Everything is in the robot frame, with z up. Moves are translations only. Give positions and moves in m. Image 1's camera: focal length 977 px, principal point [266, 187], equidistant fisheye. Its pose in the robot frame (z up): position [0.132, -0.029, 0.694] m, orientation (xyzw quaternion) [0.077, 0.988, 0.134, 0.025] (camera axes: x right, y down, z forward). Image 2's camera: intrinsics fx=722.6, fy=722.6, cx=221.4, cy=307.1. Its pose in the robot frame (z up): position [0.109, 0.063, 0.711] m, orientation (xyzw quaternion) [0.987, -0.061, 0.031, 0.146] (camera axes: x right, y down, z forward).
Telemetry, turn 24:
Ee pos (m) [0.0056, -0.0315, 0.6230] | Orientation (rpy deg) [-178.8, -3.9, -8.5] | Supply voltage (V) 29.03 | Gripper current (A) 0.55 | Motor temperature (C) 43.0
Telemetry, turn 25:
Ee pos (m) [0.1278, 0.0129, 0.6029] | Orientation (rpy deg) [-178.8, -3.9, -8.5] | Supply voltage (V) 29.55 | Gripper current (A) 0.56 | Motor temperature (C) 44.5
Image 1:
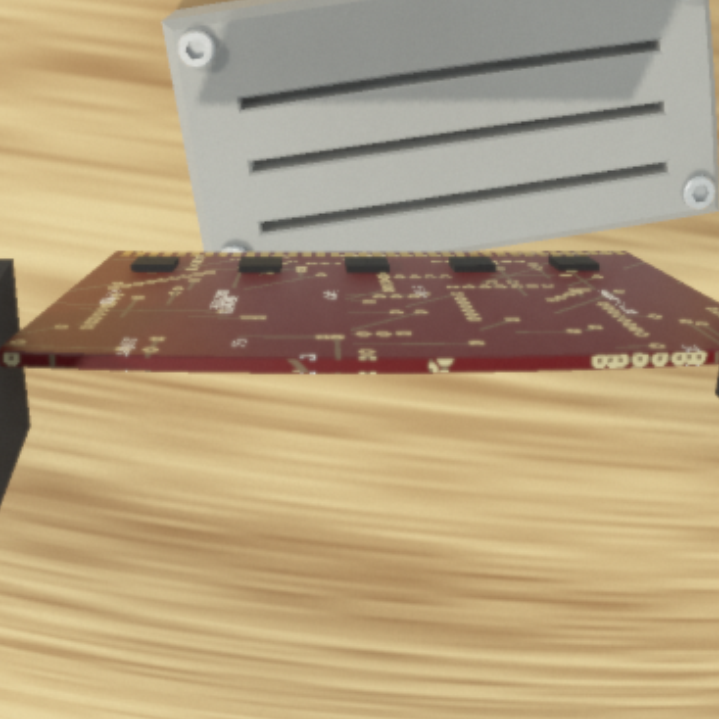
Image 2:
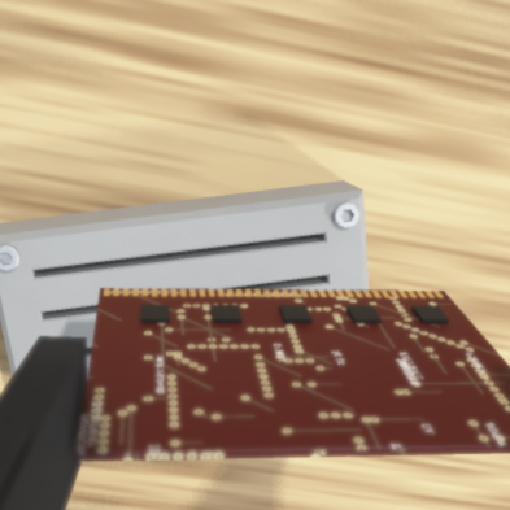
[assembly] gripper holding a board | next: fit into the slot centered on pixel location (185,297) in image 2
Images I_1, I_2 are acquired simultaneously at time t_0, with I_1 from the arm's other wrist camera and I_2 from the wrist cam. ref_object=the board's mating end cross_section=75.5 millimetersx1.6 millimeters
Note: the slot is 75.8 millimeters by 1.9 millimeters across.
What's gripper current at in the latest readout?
0.56 A
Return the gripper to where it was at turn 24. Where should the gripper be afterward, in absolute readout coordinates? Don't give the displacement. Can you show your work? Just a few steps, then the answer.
Now at [0.1278, 0.0129, 0.6029]
Move by [-0.1222, -0.0444, 0.0201]
x: 0.1278 - 0.1222 = 0.0056
y: 0.0129 - 0.0444 = -0.0315
z: 0.6029 + 0.0201 = 0.6230
Answer: [0.0056, -0.0315, 0.6230]
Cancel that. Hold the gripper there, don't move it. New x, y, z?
[0.1278, 0.0129, 0.6029]
